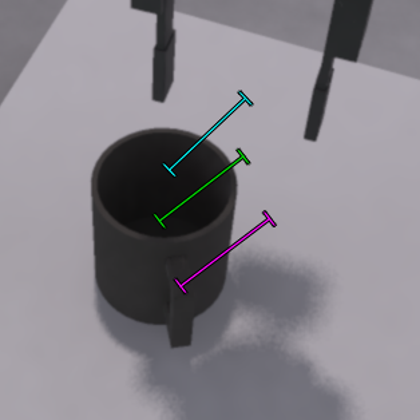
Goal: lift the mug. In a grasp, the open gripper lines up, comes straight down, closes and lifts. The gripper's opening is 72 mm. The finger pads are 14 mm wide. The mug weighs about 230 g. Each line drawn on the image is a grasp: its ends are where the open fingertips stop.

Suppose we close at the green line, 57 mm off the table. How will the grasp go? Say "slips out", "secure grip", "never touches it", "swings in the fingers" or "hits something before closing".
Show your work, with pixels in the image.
Open fingertips: (159, 220) and (243, 156)
Way in: clear.
The fingers overlap it by 30 mm from their tips.
Width at the pads: 4 mm
Once gripped, the pads press on it head-on.
Weight: about 230 g
Center of mass: (163, 242), 43 mm horizontally from the middle of where it's gripped
The pads can hold that.
Answer: secure grip
